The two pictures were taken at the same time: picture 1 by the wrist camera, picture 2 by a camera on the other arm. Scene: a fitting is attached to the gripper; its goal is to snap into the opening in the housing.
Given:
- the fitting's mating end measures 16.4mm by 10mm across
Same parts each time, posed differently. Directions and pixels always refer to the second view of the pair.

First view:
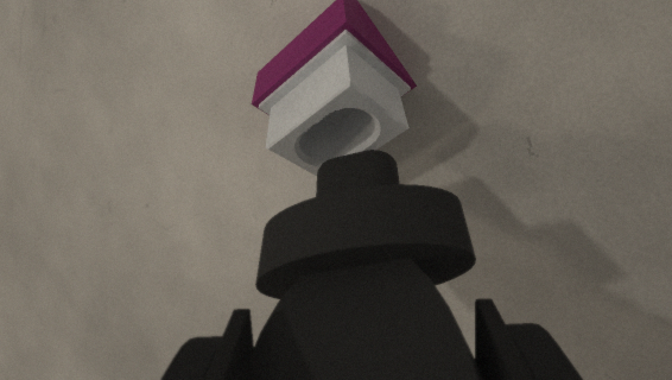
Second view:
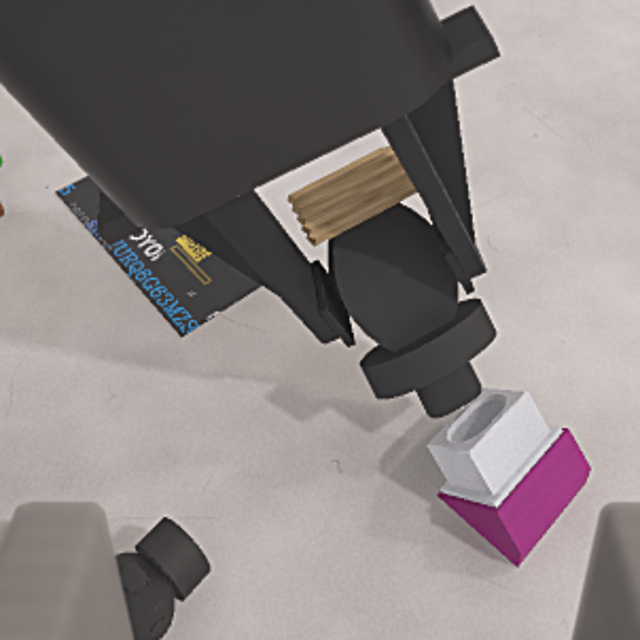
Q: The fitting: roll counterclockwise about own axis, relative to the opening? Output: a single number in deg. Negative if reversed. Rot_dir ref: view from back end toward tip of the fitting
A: -23.9
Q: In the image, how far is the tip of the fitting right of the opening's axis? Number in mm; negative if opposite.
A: -2.7
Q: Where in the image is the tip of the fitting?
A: [455, 402]
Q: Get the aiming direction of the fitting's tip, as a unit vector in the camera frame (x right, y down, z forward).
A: [0.44, 0.89, 0.06]
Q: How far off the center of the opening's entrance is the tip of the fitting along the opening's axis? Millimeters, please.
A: 4.4 mm

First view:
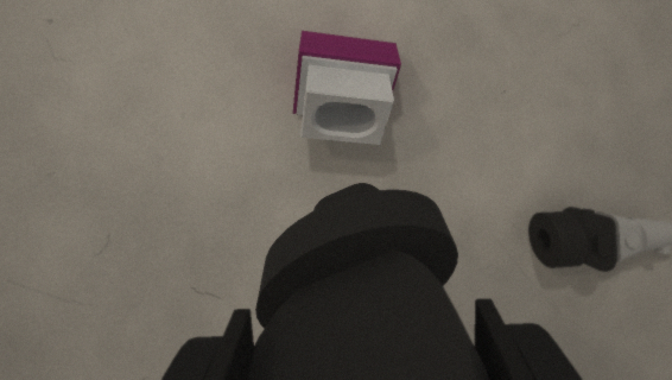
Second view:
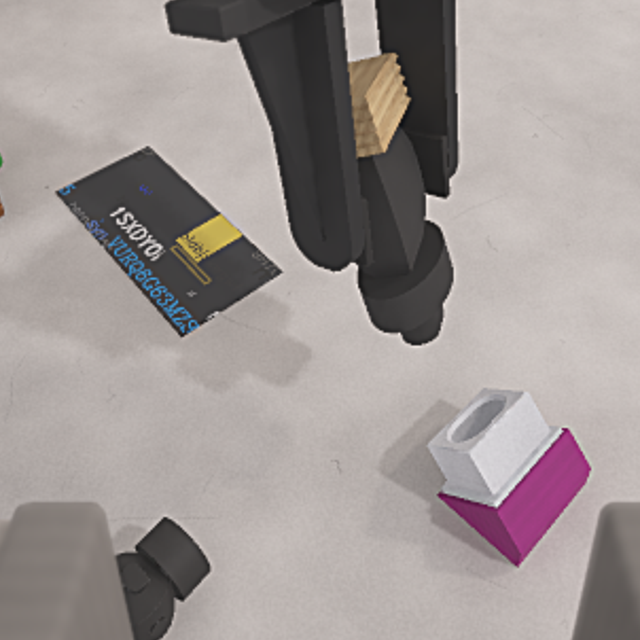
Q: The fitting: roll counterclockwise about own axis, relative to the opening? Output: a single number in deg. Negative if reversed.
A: 33.7
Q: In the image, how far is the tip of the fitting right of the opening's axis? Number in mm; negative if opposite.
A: 0.0
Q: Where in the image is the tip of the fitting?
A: [423, 326]
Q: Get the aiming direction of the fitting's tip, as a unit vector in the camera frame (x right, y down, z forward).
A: [0.30, 0.89, 0.34]
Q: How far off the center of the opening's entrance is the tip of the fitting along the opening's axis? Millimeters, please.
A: 28.1 mm

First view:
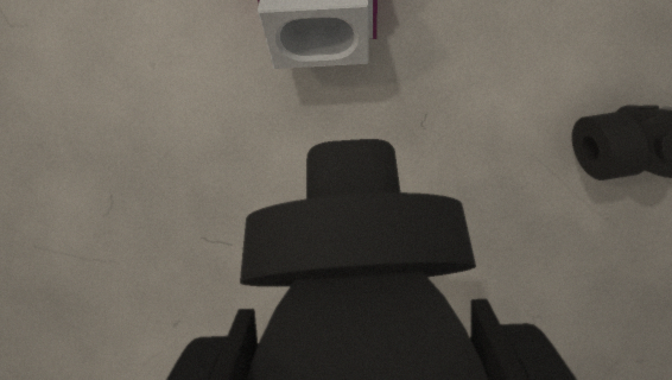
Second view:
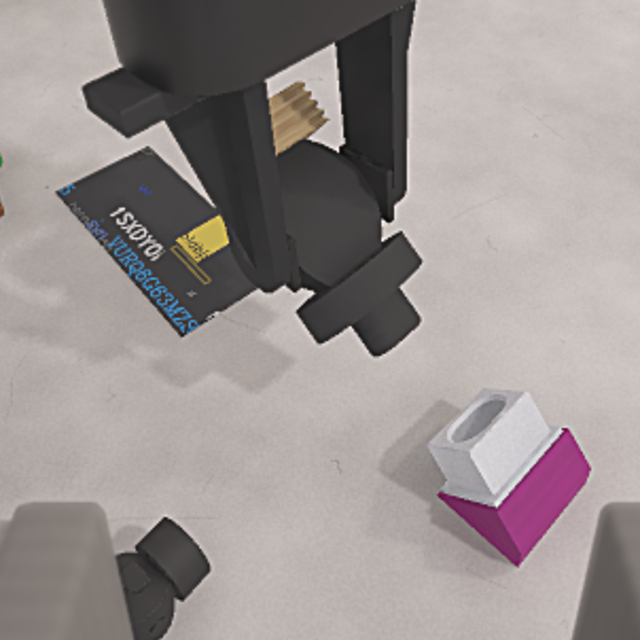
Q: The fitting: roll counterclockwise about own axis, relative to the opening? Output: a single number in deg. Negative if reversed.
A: -0.4
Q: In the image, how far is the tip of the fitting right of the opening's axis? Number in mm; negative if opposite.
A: -7.3
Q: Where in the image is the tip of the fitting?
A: [398, 338]
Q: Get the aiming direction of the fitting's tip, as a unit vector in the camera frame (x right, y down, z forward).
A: [0.58, 0.82, -0.02]
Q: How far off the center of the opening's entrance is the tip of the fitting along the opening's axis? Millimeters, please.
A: 29.0 mm
